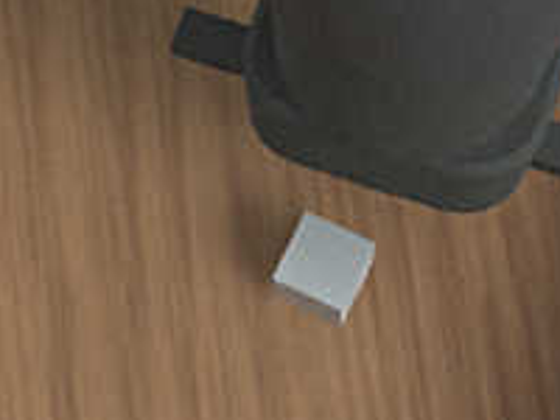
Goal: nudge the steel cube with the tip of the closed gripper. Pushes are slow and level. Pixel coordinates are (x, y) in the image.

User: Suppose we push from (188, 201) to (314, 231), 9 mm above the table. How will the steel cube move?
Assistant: It slides, and turns clockwise by about 15° (seen from above).
